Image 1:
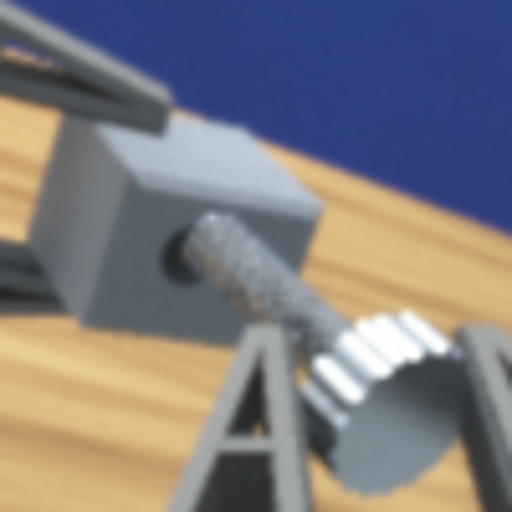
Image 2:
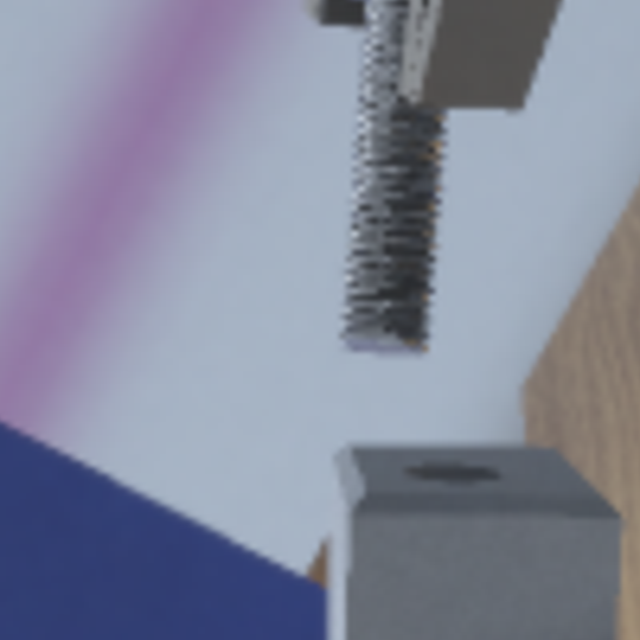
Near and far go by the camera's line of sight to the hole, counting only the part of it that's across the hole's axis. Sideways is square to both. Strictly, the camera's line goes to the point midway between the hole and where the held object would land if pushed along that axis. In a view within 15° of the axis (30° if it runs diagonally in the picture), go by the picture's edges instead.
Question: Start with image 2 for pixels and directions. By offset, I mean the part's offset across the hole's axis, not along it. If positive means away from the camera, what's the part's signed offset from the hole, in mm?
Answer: -4.0 mm
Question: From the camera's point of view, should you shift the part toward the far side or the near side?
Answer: The far side
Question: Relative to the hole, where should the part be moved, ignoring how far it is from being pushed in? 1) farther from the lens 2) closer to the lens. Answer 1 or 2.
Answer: 1
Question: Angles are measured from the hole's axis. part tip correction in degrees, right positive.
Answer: 3
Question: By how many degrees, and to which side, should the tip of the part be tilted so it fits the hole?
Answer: 3° to the right
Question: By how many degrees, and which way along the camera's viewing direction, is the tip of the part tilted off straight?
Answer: 13° toward the camera
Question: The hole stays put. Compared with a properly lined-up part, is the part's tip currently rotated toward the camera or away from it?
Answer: The tip is rotated 13° toward the camera.
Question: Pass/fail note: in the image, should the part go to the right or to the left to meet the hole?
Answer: To the right
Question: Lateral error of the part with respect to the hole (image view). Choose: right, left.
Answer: Left
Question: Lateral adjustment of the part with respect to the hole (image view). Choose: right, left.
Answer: Right
